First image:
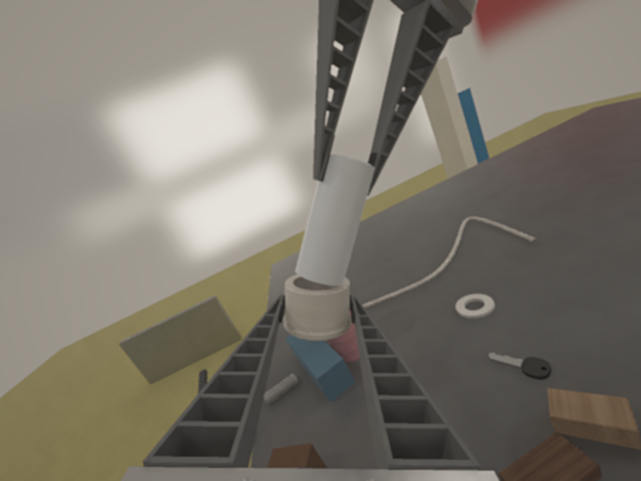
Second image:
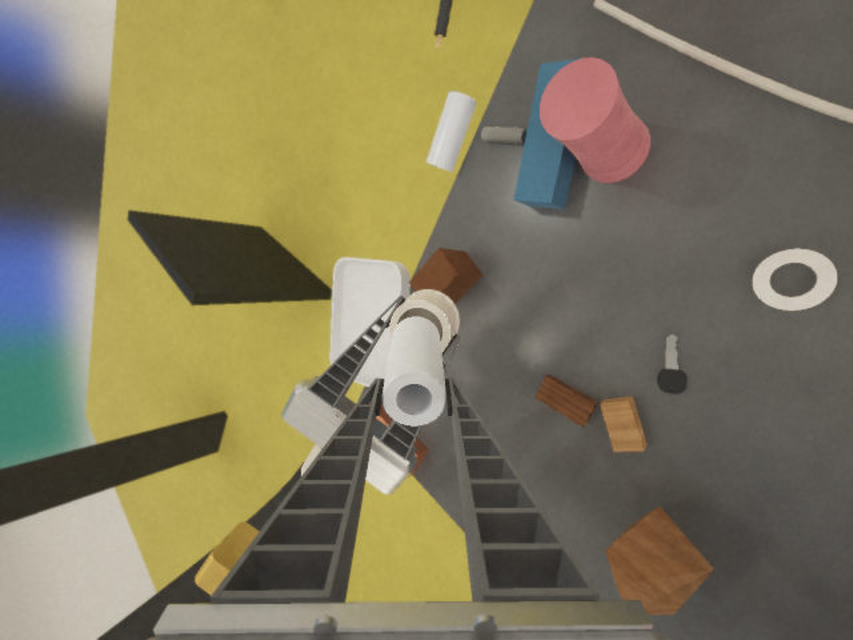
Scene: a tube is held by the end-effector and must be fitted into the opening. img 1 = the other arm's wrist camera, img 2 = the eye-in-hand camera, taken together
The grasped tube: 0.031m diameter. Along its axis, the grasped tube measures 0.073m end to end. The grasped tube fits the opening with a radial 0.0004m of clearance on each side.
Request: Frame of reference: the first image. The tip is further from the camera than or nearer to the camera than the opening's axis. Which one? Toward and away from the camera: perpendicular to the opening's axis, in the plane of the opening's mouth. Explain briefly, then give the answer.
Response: The first image: tip at [319, 276], opening at [317, 281]
The second image: tip at [416, 338], opening at [419, 330]
Let g be the gap along the axis, d the offset away from the first image's camera, and s the offset to the right in the first image
s ≈ 1.4 mm
In the first image it looks 3.2 mm out along the axis: 0.94 g + 0.33 d = 3.2
In the second image it looks 5.3 mm out along the axis: 0.39 g - 0.91 d - 0.11 s = 5.3
Solving: g = 4.8 mm, d = -3.9 mm
=> Nearer
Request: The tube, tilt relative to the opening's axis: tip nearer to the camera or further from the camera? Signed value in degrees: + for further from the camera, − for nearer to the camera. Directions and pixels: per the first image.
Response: -4
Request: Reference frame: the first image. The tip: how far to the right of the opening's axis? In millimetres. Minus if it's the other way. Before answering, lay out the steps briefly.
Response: Tip at [319, 276], opening at [317, 281]
Gap along the axis ≈ 4.8 mm
Pushed straight in, it lands at [319, 283]
Its miss has a component of 2.1 px to the right
Scale that way ≈ 1.56 px/mm
Offset = 2.1 / 1.56 = 1.3 mm
=> 1.3
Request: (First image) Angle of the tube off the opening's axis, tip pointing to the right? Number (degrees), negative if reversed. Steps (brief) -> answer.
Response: Tip at [319, 276]
50 mm back along its center line: [339, 198]
If it were straight, that would be at [318, 196]
The difference has a component of 21.2 px to the right
At about 1.66 px/mm, that's 21.2 / 1.66 = 12.8 mm
Its tail end leans asin(12.8 / 50) = 15° that way, so its tip points to the left
=> -15
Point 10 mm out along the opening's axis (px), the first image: [317, 266]
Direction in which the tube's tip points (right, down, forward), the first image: [-0.25, 0.96, 0.12]
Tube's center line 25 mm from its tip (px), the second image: [415, 355]
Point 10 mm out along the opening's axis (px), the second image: [415, 335]
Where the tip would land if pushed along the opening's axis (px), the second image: [418, 336]
